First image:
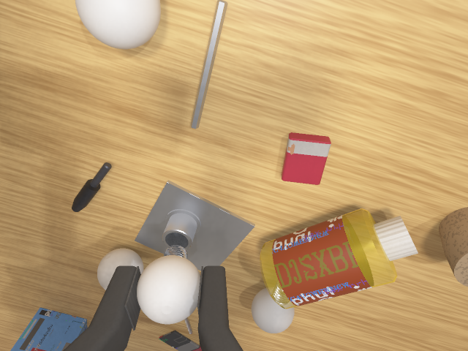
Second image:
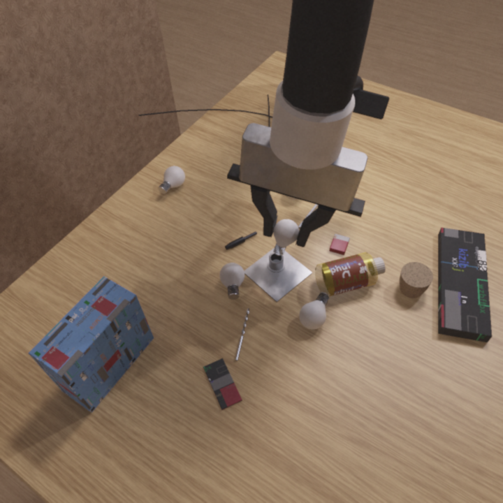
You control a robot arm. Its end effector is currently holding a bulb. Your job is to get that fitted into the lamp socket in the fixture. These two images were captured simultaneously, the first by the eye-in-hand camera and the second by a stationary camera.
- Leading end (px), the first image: (175, 255)
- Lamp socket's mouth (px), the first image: (176, 241)
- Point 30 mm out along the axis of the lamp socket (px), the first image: (158, 290)
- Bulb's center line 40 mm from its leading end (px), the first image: (167, 308)
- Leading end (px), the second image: (278, 252)
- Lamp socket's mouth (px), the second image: (276, 257)
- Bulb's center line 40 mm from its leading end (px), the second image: (290, 222)
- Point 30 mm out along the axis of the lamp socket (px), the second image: (276, 240)
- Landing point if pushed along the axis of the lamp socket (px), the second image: (278, 257)
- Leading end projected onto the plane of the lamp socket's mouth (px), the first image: (180, 241)

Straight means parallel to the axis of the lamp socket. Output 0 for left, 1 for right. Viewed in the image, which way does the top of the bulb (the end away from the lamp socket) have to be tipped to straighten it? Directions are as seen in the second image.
0

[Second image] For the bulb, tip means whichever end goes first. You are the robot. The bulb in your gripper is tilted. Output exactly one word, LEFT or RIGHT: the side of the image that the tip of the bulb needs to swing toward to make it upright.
RIGHT

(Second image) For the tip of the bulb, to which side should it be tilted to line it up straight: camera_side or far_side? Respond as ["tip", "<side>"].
["tip", "far_side"]

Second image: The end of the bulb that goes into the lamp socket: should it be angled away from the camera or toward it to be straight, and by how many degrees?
Away from the camera, 17°

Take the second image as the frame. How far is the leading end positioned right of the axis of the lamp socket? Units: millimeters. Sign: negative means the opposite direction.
2.2

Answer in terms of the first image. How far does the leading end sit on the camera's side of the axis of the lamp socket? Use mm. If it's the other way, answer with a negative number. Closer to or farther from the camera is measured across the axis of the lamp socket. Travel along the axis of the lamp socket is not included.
0.9

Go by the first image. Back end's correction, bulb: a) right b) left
b

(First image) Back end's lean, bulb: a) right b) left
a
